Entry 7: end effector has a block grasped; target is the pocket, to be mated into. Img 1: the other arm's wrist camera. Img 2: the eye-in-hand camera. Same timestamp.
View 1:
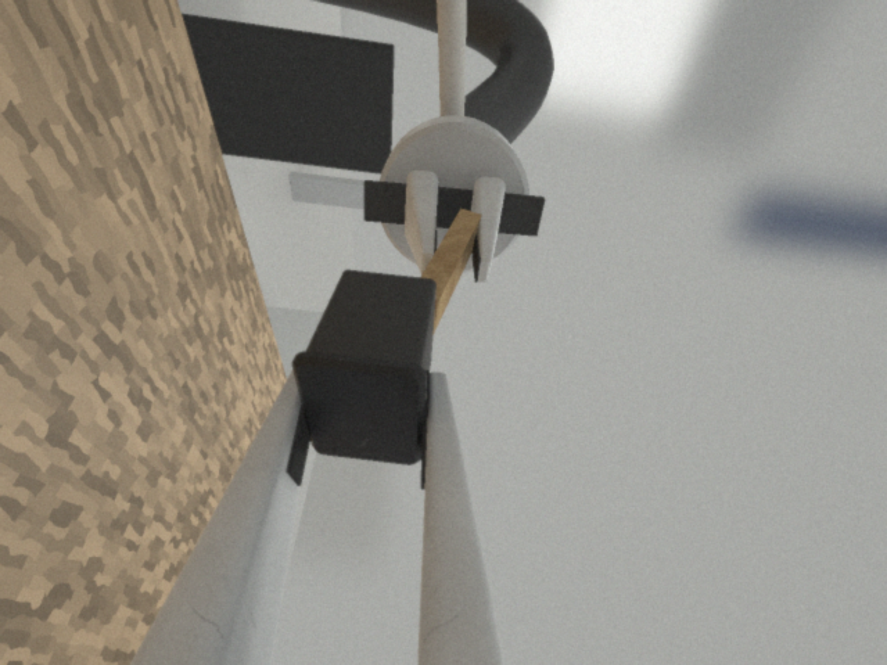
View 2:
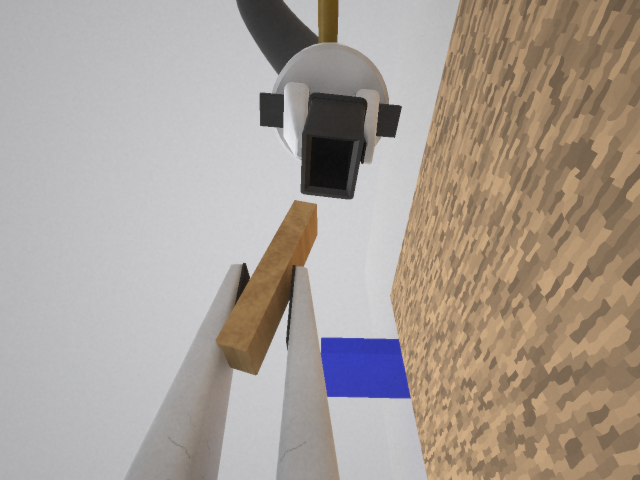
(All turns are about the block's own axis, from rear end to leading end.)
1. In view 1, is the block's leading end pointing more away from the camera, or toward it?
toward
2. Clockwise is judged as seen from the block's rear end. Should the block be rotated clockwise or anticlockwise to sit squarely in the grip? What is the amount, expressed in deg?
clockwise, 3°
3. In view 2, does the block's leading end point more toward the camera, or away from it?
away
